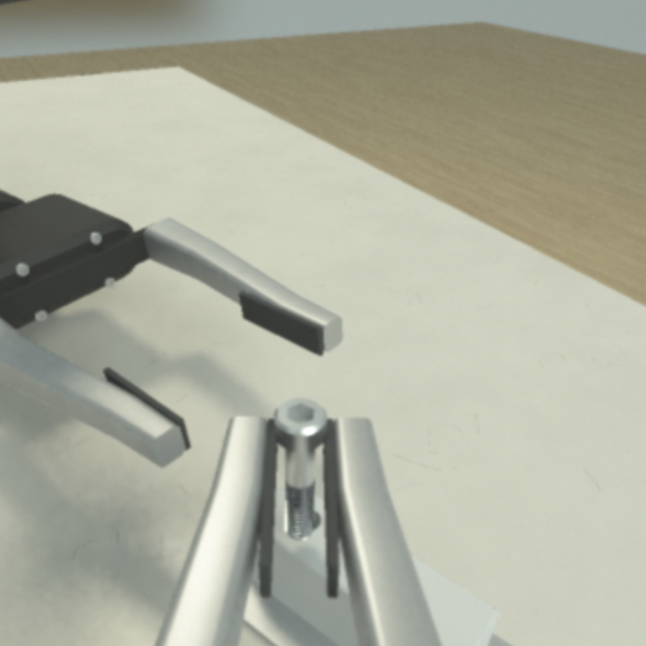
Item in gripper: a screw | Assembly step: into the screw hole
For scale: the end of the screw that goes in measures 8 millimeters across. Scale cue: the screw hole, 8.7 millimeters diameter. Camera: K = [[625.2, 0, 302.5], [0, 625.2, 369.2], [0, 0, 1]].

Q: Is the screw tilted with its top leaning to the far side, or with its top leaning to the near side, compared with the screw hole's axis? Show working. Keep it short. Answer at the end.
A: If it were straight, the screw would be seen about 39° from end-on
It's seen about 37° from end-on
Its top leans 39 - 37 = 2° to the near side, so its lower end points to the far side
Final answer: near side

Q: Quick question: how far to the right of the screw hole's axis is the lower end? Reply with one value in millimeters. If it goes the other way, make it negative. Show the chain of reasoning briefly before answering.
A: Lower end at (299, 529), screw hole at (306, 519)
Gap along the axis ≈ 6.2 mm
Pushed straight in, it lands at (299, 543)
Its miss has a component of 6.8 px left
Scale that way ≈ 3.48 px/mm
Offset = 6.8 / 3.48 = 2.0 mm
Final answer: -2.0

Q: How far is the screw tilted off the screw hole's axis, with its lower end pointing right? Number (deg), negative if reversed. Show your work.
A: Lower end at (299, 529)
30 mm back along its center line: (300, 453)
If it were straight, that would be at (301, 450)
The difference has a component of 1.4 px left
At about 4.05 px/mm, that's 1.4 / 4.05 = 0.3 mm
Its top leans asin(0.3 / 30) = 1° that way, so its lower end points right
Final answer: 1

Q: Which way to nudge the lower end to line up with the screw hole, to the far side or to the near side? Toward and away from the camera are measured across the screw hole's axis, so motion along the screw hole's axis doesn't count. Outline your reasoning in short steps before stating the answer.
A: Lower end at (299, 529), screw hole at (306, 519)
Gap along the axis ≈ 6.2 mm
Pushed straight in, it lands at (299, 543)
Its miss has a component of 24.2 px to the near side
Scale that way ≈ 2.8 px/mm
Offset = 24.2 / 2.8 = 8.6 mm
Final answer: far side

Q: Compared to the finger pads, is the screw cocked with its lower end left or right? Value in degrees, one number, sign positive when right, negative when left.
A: 0

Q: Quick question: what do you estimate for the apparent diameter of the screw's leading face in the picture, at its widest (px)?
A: 28 px

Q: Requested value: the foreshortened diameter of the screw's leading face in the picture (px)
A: 23 px

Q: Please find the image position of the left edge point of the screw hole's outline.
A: (292, 519)

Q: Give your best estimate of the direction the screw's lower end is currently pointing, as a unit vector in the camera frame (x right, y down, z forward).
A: [-0.01, 0.78, 0.63]

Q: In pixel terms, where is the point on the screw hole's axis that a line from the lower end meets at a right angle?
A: (307, 505)

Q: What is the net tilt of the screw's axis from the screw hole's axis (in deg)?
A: 2°
